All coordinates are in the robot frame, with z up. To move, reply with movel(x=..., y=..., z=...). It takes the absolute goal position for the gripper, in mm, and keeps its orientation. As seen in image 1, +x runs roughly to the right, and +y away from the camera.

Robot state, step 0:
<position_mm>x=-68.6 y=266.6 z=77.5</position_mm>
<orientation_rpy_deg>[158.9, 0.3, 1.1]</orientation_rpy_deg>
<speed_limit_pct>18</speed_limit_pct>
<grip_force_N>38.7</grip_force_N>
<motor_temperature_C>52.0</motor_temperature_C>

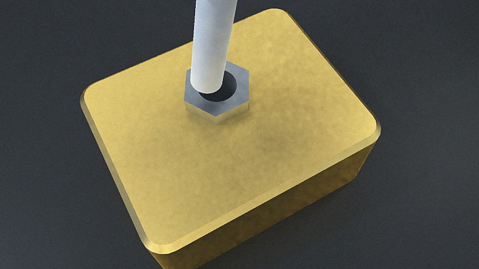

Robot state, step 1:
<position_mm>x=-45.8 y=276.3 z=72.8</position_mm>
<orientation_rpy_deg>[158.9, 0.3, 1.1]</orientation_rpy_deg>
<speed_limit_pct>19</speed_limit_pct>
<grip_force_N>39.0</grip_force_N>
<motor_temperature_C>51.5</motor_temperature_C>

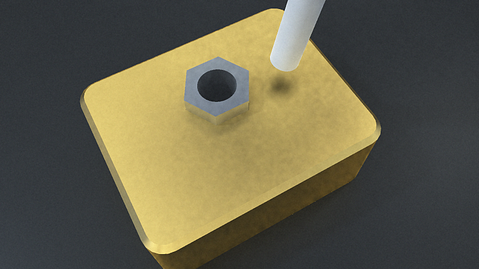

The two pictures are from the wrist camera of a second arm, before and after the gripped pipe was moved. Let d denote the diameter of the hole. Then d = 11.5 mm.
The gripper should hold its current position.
movel(x=-45.8, y=276.3, z=72.8)
